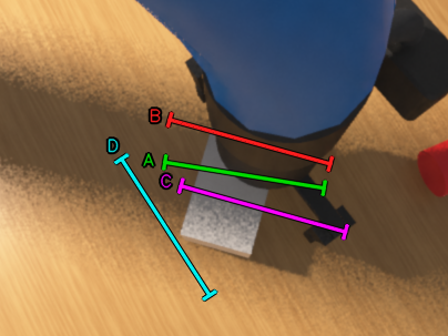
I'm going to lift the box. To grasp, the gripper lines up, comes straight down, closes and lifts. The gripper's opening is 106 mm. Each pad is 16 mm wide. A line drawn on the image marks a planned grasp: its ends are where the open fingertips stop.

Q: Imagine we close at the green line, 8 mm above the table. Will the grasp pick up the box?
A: Yes
